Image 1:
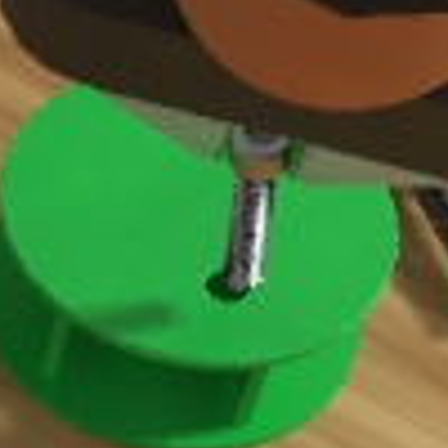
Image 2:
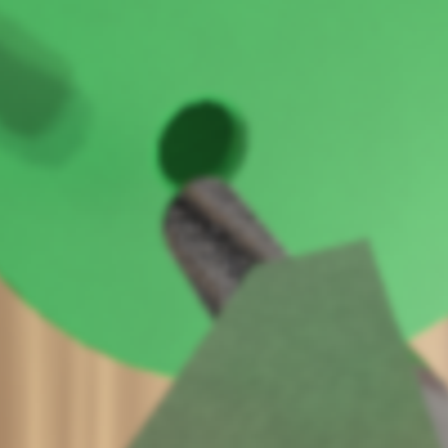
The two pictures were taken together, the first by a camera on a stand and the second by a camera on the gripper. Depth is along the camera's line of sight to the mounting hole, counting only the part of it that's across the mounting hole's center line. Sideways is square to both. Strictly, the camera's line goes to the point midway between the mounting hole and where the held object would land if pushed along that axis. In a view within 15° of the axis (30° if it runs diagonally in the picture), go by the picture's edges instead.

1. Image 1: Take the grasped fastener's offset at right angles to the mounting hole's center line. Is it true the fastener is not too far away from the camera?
Yes

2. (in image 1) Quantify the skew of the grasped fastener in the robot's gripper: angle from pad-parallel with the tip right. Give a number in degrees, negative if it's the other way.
7

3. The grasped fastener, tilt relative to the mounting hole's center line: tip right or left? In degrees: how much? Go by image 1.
right, 7°

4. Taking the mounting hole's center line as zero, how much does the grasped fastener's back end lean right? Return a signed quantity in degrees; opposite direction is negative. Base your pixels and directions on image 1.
-7

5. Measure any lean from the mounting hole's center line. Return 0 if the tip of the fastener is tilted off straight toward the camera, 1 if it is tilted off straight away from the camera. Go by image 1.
1

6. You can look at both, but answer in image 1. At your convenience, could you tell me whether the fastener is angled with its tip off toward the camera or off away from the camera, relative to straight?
Away

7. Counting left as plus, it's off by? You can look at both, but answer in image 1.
-2 mm
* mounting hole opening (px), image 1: (226, 283)
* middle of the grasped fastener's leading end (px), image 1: (242, 275)
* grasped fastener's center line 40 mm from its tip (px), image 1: (259, 155)
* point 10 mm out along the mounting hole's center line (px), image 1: (238, 251)
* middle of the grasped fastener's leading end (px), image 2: (202, 221)
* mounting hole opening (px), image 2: (201, 147)
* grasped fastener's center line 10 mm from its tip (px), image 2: (230, 259)
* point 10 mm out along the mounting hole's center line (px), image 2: (247, 181)
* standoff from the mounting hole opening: 8 mm
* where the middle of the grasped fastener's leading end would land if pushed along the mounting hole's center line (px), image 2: (166, 190)
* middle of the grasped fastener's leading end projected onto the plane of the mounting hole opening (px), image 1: (232, 302)
